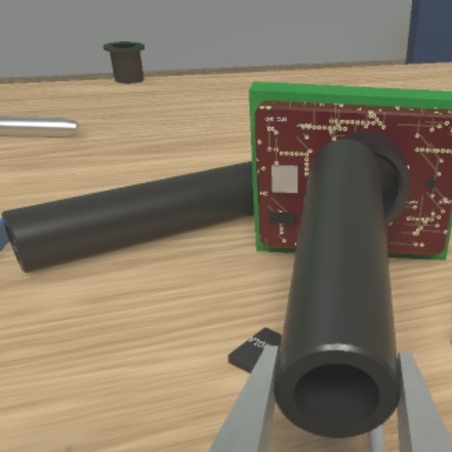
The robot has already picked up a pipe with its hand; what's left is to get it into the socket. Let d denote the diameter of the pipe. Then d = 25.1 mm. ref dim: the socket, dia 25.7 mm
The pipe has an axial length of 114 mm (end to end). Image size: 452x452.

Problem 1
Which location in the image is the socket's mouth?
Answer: [364, 189]
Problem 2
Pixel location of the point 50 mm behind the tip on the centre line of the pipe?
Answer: [342, 242]
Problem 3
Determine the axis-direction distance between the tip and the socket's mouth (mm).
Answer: 8.2 mm
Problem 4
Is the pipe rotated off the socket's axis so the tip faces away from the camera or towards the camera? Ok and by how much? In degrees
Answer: 0°
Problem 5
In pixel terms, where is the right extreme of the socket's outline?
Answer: [399, 188]
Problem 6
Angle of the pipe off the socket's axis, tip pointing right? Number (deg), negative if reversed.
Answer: 0
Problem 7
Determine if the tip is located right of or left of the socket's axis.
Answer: Left
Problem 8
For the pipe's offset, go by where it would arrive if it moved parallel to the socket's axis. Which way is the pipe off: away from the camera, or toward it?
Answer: toward
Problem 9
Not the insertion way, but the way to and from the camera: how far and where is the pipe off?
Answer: 8.9 mm too close to the camera
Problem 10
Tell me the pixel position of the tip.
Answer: [344, 174]
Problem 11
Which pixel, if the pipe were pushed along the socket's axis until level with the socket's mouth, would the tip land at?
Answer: [345, 166]
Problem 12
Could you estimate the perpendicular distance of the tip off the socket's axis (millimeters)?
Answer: 11.5 mm
